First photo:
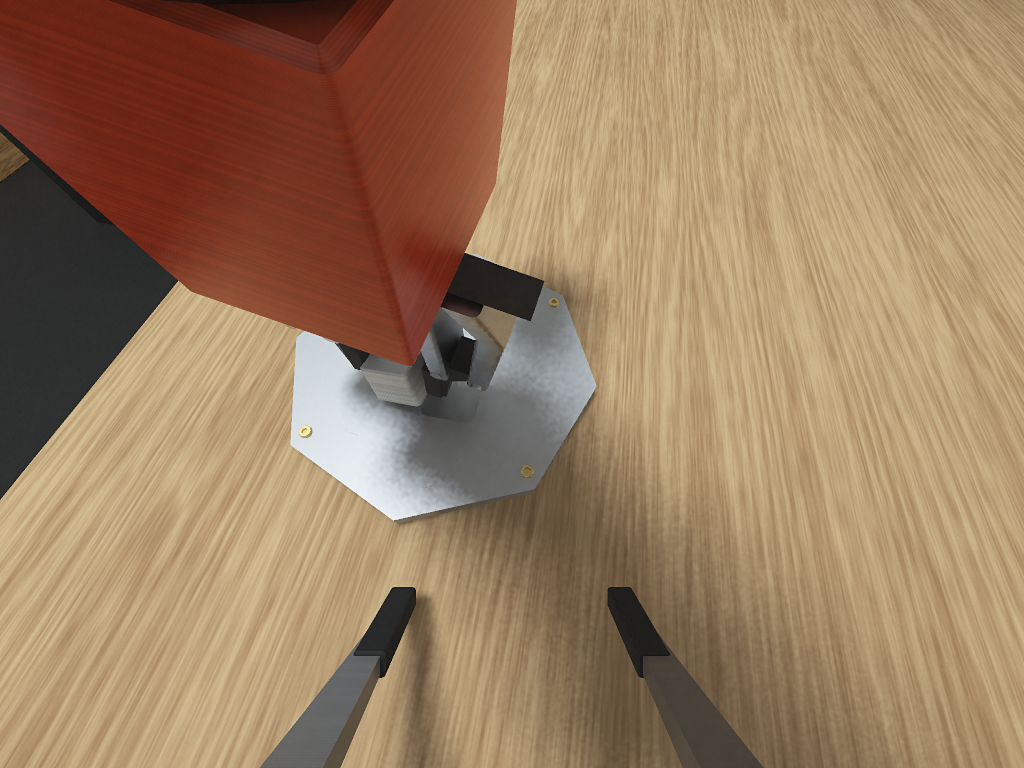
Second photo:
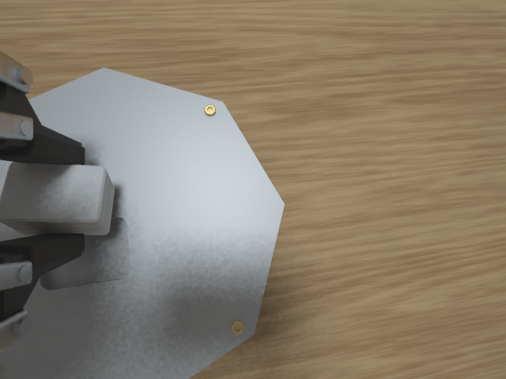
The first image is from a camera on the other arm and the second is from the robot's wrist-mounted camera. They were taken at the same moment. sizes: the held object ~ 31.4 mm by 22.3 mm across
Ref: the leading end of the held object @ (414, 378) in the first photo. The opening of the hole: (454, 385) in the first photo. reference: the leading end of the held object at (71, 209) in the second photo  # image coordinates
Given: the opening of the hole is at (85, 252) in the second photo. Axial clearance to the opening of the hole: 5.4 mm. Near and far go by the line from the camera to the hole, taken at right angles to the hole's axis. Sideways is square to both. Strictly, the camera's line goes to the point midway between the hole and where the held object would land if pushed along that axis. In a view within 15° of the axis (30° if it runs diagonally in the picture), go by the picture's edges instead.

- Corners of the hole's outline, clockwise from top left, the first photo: (437, 351), (489, 359), (473, 423), (417, 414)
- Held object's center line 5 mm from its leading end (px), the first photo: (410, 370)
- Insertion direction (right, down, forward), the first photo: [-0.02, 0.49, 0.87]
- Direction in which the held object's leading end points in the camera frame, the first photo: [0.13, 0.65, 0.75]
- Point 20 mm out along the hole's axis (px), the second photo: (60, 254)
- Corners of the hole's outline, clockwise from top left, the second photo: (39, 227), (126, 216), (130, 277), (40, 291)
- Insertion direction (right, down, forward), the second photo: [-0.12, 0.19, 0.98]
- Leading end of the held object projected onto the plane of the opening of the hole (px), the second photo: (77, 210)
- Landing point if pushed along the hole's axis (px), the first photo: (416, 383)
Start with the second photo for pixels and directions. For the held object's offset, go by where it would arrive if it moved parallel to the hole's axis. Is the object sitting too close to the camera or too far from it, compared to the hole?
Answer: Too far
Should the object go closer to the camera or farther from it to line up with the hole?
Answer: Closer
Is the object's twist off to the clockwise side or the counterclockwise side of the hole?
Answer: clockwise
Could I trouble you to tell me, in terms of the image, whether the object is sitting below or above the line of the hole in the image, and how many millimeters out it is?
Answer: Above, 17.2 mm
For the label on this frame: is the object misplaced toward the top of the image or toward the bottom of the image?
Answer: Top
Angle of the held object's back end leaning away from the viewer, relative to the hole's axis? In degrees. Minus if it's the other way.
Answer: -8
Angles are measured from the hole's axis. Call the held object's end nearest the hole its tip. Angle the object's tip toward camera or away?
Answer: toward
